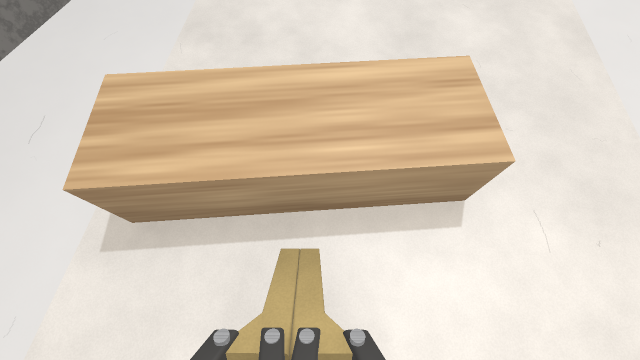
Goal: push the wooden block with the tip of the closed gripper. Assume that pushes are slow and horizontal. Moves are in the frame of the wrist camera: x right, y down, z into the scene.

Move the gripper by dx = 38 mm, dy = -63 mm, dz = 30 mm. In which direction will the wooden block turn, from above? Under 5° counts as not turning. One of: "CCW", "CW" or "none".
CCW
